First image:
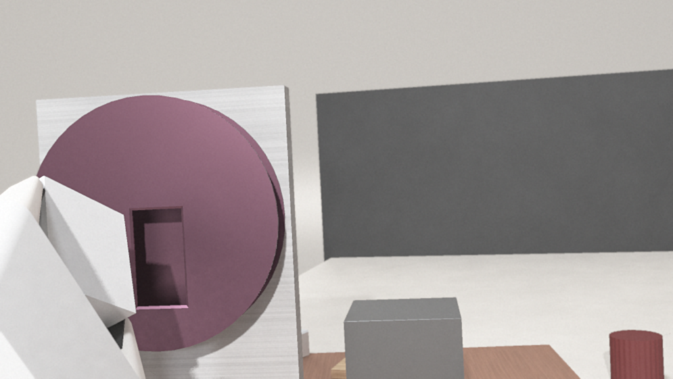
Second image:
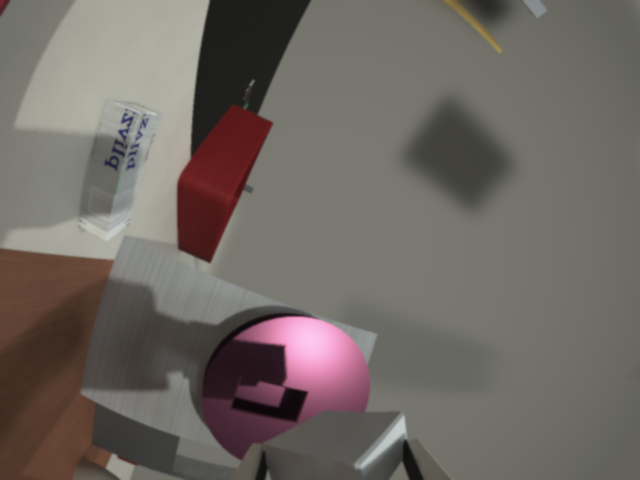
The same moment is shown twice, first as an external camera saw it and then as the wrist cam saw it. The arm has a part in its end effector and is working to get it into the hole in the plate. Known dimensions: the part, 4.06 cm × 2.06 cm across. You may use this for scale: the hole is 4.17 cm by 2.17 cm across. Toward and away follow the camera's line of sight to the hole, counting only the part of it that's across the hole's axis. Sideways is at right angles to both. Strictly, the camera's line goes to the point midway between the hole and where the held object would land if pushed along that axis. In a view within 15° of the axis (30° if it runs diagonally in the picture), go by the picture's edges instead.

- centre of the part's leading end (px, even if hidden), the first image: (110, 275)
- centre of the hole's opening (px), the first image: (158, 257)
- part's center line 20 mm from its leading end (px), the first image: (69, 258)
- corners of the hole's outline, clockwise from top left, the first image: (131, 210), (180, 208), (186, 305), (136, 307)
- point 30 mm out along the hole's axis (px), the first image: (134, 267)
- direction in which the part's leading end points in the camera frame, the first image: [0.48, 0.37, 0.79]
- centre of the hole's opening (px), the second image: (269, 401)
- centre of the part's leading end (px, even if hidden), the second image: (299, 445)
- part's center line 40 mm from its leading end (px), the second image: (386, 457)
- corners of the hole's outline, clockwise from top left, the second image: (241, 376), (306, 392), (296, 421), (231, 408)
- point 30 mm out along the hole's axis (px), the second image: (283, 424)
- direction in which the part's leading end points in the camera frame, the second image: [-0.80, 0.30, 0.52]
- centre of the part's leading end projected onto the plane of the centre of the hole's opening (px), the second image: (271, 399)
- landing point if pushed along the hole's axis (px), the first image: (155, 256)
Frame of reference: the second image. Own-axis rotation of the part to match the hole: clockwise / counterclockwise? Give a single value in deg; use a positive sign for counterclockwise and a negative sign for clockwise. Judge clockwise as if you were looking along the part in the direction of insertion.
-22
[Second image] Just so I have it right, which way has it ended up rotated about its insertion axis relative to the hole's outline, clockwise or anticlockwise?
Anticlockwise
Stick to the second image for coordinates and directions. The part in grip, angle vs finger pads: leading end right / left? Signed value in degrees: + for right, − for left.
-53
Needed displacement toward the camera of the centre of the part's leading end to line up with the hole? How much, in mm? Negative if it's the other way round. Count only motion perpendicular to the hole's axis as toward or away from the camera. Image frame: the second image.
-0.5
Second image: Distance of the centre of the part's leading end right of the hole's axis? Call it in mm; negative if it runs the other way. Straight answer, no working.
+1.1
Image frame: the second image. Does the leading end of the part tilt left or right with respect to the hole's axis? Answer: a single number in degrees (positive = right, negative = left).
-35
